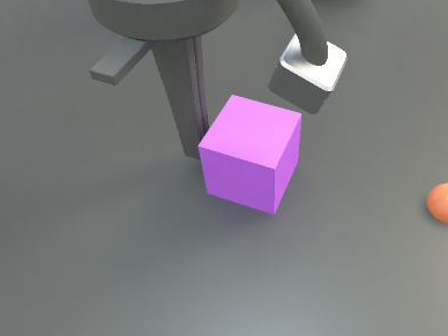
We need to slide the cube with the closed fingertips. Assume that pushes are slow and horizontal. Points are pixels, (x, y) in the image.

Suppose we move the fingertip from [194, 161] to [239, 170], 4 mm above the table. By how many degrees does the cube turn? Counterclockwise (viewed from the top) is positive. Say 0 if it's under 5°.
0
